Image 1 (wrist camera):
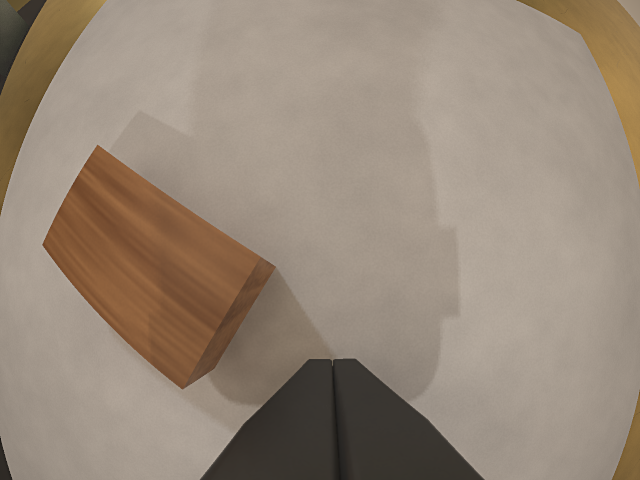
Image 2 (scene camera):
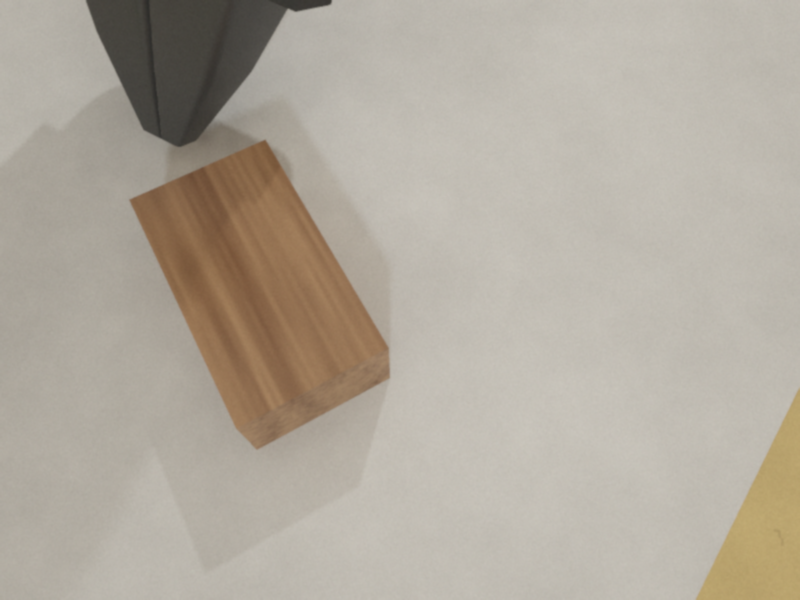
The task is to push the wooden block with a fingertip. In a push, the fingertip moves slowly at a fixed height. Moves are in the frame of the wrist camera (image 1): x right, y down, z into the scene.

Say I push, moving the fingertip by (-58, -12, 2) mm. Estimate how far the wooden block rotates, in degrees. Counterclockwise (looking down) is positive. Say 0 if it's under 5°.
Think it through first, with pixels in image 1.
The push goes from (331, 367) to (159, 321).
In image 1, it goes mostly left.
The center of mass is at (144, 256). Projected to the push's height, it's at (155, 259).
The push's line passes below the center of mass.
Pushing left, below the center of mass, turns it clockwise.
Answer: -34
